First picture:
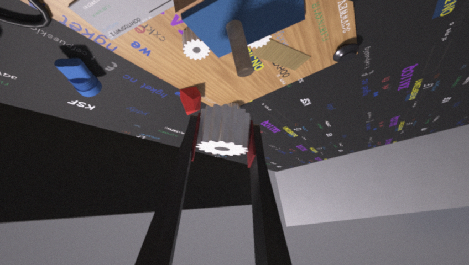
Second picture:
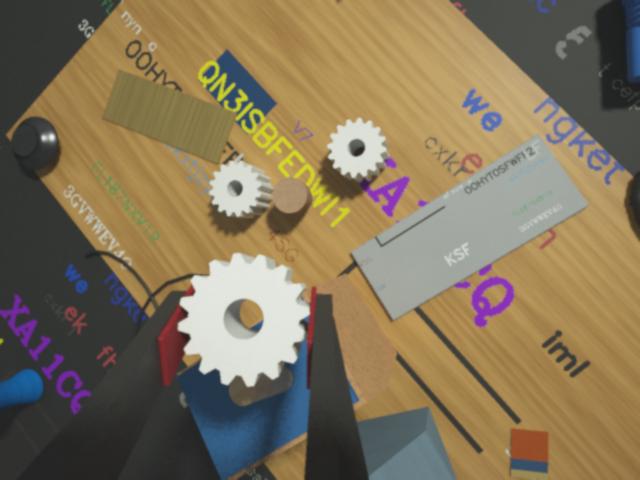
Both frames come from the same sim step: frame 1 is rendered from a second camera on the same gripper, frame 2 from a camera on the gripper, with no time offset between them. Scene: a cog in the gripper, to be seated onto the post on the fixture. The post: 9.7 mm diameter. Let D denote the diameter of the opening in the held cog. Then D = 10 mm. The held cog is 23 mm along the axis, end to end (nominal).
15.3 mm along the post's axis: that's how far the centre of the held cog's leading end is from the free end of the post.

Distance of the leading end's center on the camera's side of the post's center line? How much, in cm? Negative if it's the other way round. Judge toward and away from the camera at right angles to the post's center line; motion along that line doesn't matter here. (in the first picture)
-2.1

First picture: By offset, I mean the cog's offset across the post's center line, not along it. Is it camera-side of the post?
No.

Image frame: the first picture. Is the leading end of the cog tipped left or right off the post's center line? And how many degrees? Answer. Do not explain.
Right, 16°

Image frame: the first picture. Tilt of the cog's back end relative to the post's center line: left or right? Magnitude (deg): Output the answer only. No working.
Left, 16°

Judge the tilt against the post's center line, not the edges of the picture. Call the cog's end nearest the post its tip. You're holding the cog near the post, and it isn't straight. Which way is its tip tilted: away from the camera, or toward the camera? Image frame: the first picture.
away

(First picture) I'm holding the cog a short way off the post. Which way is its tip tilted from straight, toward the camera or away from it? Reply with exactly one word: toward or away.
away
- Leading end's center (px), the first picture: [225, 115]
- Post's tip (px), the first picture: [245, 72]
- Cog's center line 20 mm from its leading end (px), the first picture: [222, 144]
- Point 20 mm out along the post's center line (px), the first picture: [253, 105]
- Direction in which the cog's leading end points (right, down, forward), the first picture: [0.08, -0.94, 0.34]
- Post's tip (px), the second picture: [242, 390]
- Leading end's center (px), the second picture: [256, 312]
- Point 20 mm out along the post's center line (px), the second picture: [209, 399]
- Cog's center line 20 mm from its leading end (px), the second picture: [245, 318]
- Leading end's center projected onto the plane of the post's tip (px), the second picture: [277, 313]
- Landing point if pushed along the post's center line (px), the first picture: [221, 93]

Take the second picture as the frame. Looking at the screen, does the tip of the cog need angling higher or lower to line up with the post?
Lower

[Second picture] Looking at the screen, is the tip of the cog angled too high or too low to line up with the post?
Too high
